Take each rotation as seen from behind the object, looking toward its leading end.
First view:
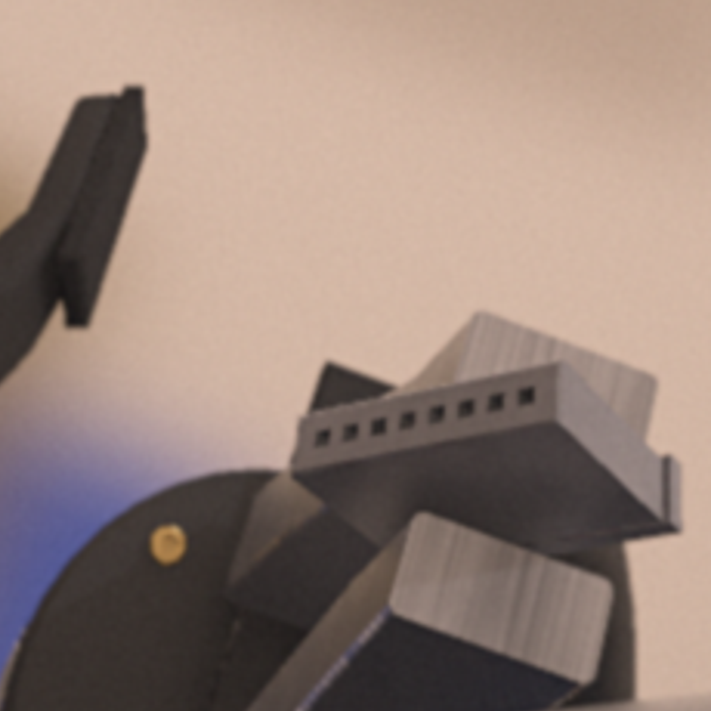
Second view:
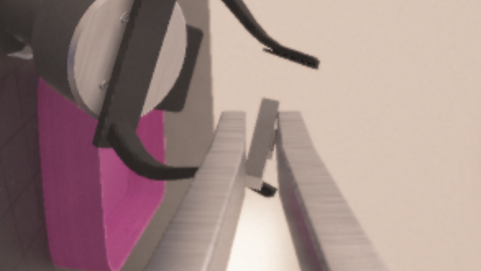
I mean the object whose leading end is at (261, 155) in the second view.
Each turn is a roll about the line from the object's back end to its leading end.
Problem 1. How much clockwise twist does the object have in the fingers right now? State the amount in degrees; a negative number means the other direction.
+13

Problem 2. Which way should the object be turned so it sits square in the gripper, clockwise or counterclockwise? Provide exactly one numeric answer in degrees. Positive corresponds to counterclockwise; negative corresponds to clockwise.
+13
